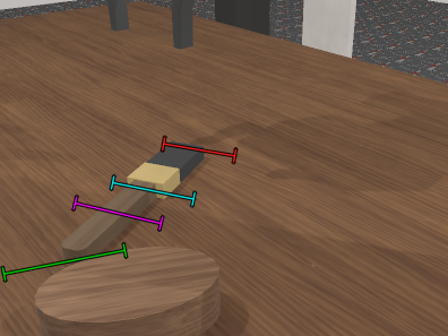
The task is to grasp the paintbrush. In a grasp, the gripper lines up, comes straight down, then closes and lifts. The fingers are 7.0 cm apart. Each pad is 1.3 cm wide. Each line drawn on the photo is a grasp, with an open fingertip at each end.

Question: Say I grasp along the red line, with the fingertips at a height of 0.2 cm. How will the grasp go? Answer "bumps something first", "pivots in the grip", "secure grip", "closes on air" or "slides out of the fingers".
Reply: closes on air
